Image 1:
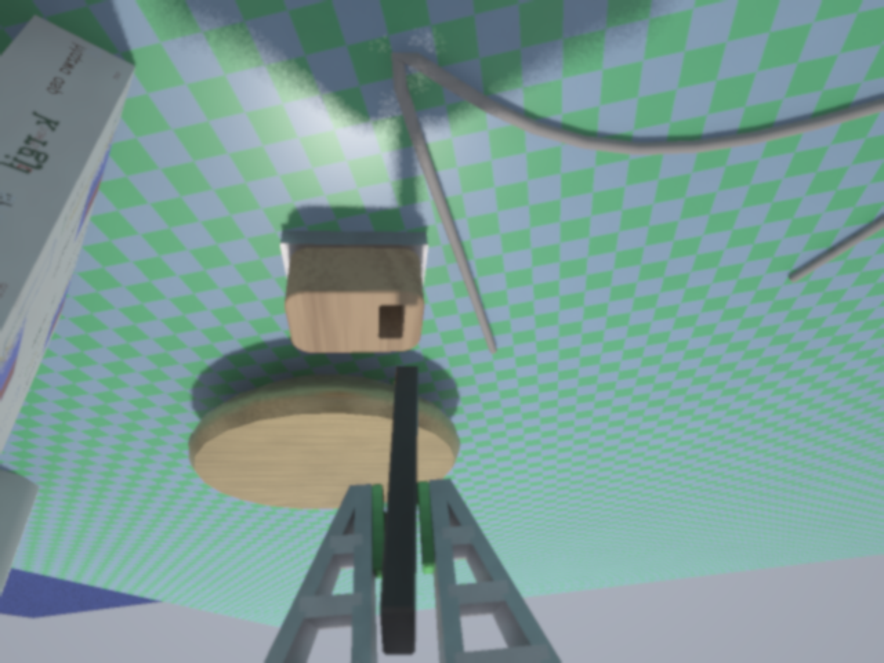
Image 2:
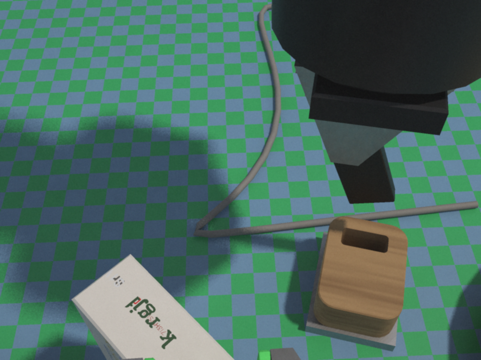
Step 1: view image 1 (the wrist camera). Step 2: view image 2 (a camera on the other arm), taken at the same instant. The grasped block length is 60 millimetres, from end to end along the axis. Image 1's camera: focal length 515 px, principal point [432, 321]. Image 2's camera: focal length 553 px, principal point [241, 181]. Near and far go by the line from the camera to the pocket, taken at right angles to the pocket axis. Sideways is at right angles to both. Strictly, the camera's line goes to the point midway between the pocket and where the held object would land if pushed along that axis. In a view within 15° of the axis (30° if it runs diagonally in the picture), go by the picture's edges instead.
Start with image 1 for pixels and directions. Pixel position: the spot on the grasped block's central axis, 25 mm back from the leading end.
[404, 463]
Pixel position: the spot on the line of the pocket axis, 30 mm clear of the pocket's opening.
[395, 419]
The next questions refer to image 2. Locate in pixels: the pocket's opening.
[364, 240]
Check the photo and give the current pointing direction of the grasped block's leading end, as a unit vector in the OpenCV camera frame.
[0.35, 0.56, 0.75]
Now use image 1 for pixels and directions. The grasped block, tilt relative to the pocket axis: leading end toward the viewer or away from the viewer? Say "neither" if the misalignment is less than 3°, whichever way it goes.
away
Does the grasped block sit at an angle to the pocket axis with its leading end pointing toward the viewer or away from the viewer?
away
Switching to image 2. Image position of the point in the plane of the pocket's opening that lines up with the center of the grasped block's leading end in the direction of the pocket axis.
[361, 231]
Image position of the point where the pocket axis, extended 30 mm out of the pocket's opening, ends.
[380, 190]
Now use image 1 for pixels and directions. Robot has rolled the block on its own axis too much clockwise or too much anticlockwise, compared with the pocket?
anticlockwise
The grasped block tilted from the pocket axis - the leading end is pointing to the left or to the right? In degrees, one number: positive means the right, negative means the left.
4.0
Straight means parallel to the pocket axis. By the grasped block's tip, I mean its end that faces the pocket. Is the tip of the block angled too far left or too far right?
Too far right
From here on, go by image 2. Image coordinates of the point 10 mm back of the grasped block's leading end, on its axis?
[366, 179]
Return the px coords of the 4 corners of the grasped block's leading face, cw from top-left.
[352, 192], [393, 190], [393, 201], [351, 203]
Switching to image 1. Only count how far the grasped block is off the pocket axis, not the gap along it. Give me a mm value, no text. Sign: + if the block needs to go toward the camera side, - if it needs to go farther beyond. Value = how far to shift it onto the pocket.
-1.4
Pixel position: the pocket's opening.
[391, 322]
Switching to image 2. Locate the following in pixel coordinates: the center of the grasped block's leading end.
[372, 196]
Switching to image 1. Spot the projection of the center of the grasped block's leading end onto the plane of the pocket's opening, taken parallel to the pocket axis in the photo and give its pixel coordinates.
[403, 319]
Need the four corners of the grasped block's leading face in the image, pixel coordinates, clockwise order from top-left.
[398, 366], [416, 366], [416, 406], [399, 406]
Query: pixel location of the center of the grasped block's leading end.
[407, 387]
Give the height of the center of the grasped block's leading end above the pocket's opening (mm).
21.8
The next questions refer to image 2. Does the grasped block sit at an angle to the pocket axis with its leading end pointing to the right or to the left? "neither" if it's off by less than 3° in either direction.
right
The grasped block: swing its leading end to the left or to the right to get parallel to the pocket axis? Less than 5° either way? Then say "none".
left
